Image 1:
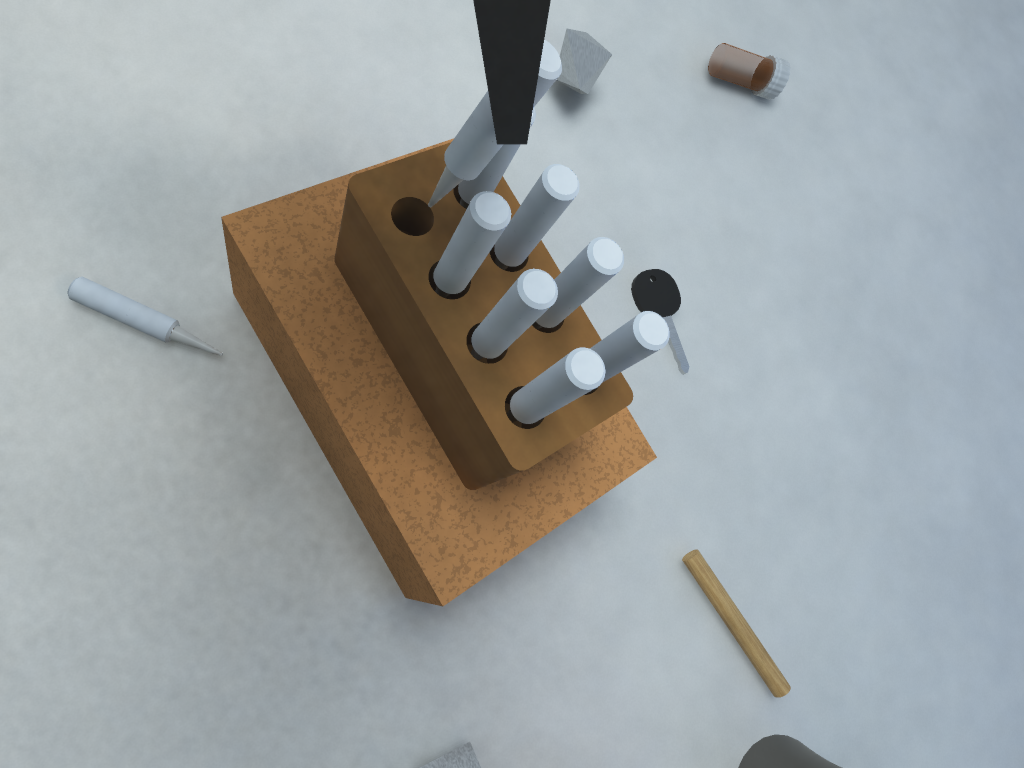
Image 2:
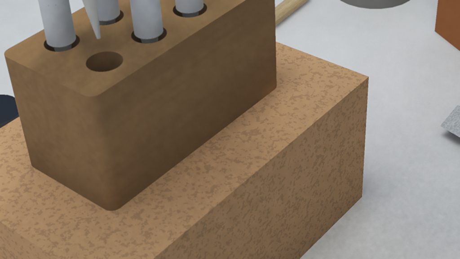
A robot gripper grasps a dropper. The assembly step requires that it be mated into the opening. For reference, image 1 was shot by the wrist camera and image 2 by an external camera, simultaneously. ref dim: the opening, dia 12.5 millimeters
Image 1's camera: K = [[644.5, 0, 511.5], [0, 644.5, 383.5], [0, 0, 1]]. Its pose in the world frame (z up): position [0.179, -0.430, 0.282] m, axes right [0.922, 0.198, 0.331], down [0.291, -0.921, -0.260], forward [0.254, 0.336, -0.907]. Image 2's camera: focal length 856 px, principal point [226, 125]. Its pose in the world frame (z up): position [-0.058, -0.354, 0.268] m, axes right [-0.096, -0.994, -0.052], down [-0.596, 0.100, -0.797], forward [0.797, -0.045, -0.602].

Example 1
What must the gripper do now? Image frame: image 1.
Tilt the dropper's rear end 9 degrees left and 6 degrees closer to the camera, pivoting on its lower end. Move the dropper 3 mm left. Then guide it straight in.
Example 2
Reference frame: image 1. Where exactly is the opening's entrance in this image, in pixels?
[412, 216]
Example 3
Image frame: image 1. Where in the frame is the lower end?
[430, 205]
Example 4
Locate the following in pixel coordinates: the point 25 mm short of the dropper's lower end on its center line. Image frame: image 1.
[469, 153]
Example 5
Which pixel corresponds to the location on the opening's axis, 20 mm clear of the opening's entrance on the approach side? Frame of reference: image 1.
[427, 178]
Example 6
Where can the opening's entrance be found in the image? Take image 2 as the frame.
[104, 61]
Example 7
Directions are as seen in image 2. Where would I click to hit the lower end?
[98, 38]
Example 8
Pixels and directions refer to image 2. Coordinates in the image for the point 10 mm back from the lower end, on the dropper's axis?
[92, 9]
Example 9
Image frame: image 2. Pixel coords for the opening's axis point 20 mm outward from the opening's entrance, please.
[95, 8]
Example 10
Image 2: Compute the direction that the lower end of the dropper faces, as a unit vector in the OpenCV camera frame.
[0.15, 0.87, 0.47]
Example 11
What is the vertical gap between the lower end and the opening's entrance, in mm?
7
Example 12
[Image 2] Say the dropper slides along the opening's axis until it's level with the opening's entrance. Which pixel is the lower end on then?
[101, 56]
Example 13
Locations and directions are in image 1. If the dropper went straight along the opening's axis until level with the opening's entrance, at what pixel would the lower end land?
[424, 217]
